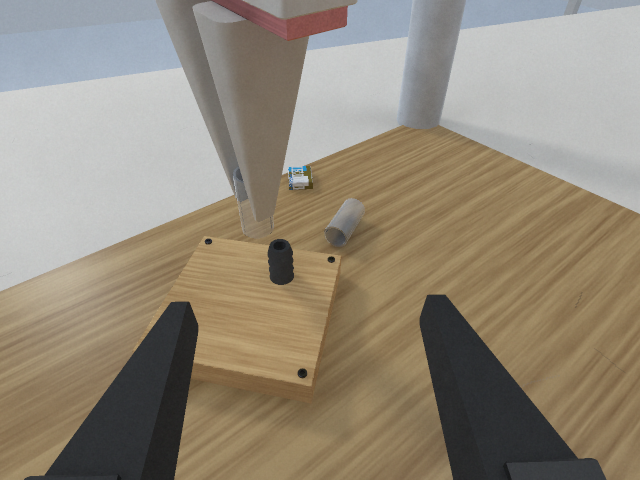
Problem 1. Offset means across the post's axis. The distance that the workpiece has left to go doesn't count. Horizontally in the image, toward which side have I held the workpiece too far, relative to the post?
The left.
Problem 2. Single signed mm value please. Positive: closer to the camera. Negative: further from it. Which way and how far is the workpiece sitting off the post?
-6.0
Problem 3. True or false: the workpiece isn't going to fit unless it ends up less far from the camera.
True
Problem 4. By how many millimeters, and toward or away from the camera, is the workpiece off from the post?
6.0 mm away from the camera.
